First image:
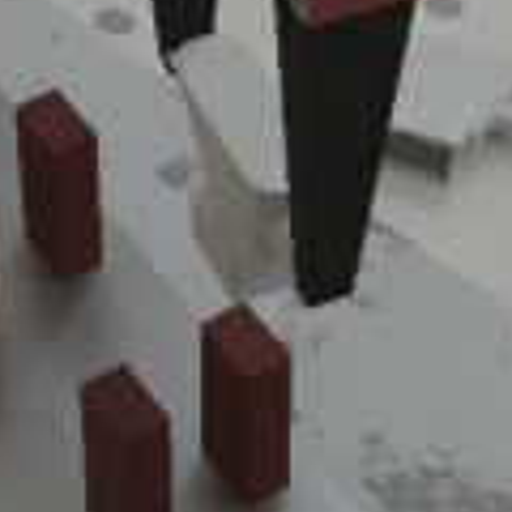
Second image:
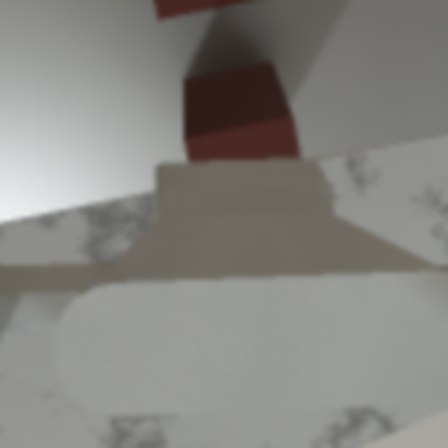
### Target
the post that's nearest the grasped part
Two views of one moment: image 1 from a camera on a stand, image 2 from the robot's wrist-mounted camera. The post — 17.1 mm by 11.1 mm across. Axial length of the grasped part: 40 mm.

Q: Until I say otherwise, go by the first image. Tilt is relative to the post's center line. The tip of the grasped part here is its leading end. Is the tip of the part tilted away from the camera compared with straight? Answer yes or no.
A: no
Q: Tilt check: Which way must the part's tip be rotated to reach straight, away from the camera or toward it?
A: The tip must be rotated 3° away from the camera.
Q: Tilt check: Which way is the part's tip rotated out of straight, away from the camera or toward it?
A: The tip is rotated 3° toward the camera.
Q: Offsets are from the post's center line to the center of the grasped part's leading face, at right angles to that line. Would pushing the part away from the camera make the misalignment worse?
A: No
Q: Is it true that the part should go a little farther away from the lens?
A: Yes
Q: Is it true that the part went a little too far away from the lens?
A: No
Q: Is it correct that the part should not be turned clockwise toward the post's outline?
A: Yes
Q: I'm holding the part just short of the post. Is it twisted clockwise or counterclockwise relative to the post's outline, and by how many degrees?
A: Clockwise, 11 degrees.
